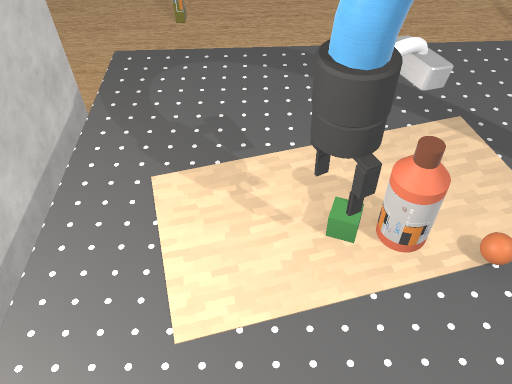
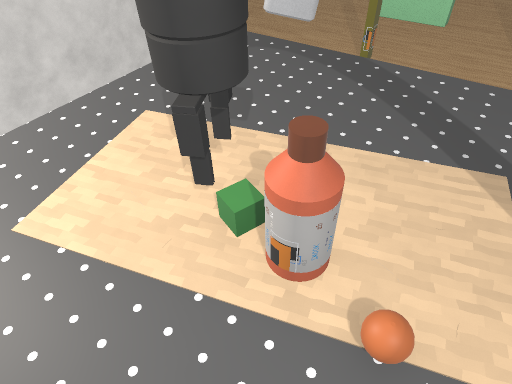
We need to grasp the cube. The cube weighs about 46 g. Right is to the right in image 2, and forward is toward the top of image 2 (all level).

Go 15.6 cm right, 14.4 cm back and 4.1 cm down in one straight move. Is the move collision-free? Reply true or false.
false
